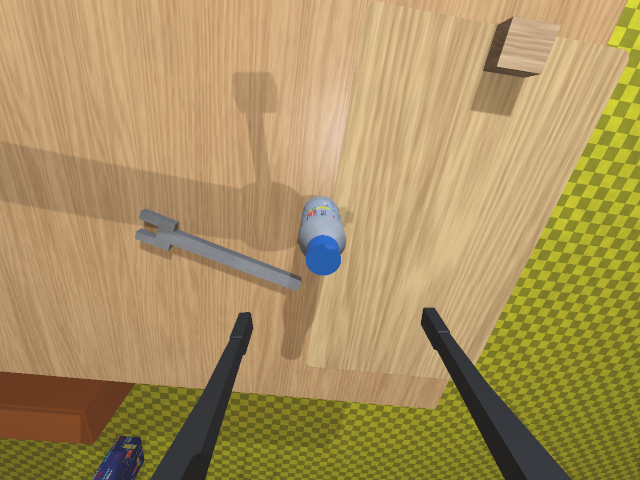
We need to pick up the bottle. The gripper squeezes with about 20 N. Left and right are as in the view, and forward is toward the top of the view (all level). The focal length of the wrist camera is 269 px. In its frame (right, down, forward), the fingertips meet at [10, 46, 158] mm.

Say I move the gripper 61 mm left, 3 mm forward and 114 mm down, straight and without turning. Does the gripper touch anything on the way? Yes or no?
Yes

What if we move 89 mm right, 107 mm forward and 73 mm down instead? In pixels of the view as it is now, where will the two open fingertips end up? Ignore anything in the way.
[391, 120] and [536, 117]

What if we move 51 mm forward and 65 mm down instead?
[264, 204] and [399, 201]
